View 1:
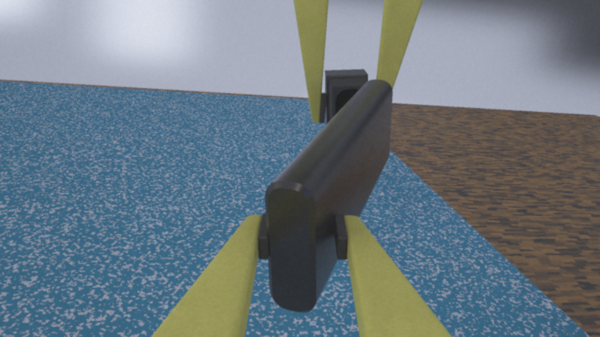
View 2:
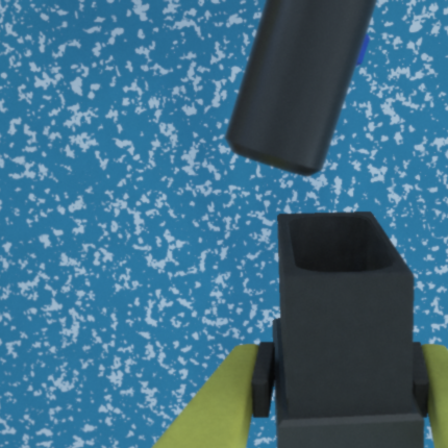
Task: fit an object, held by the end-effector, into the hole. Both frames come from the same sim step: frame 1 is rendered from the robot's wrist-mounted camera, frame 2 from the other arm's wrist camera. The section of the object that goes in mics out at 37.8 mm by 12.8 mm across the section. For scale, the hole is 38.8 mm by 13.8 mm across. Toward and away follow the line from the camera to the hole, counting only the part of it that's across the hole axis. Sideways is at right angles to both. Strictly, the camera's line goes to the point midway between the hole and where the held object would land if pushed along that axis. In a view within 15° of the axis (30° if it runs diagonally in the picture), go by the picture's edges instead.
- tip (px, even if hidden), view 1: (376, 122)
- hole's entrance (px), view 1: (350, 131)
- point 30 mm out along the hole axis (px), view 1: (357, 151)
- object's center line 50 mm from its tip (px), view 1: (347, 166)
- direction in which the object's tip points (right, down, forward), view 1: [0.34, -0.38, 0.86]
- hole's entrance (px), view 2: (335, 238)
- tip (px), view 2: (270, 156)
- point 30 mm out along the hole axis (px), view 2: (333, 38)
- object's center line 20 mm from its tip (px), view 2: (314, 17)
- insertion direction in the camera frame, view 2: [0.01, 0.96, 0.28]
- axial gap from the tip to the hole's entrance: 13.9 mm
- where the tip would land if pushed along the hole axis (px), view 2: (273, 252)
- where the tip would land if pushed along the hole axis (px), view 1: (372, 114)
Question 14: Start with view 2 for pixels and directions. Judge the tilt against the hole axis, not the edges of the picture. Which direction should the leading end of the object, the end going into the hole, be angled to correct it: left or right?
right
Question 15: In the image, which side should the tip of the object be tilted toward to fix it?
Right
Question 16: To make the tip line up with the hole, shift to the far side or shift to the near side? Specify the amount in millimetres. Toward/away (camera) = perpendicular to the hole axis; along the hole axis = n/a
far side, 8.0 mm
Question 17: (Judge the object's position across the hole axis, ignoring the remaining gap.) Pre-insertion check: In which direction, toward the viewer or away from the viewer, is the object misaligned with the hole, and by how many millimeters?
Toward the viewer, 8.0 mm
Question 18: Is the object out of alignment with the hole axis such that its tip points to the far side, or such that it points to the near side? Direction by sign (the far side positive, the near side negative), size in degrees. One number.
-5
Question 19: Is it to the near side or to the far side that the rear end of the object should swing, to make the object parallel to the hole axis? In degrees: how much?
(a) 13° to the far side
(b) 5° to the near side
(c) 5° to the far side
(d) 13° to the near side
b
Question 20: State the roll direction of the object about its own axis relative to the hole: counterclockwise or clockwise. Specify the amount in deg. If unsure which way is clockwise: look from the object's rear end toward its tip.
clockwise, 1°
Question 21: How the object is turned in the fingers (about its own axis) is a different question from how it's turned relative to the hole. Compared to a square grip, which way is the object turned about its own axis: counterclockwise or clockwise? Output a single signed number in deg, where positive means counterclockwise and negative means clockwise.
1
